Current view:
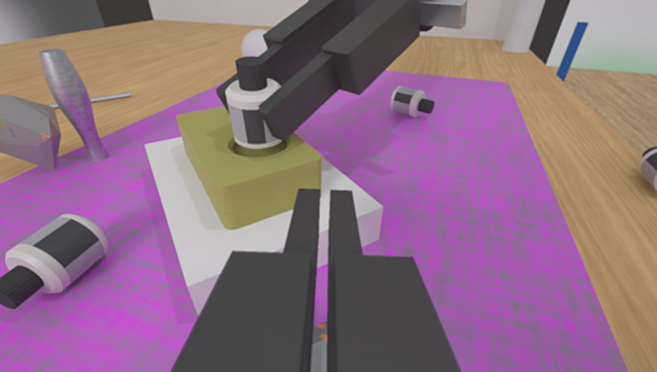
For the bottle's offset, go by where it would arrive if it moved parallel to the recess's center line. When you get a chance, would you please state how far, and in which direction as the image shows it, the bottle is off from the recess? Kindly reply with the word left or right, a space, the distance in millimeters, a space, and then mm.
right 0.8 mm
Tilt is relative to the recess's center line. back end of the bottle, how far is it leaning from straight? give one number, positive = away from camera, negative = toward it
-5°
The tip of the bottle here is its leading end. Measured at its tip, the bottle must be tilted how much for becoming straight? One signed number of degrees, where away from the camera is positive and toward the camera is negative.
-5°
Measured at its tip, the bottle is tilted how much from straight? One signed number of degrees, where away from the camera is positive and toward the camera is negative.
+5°
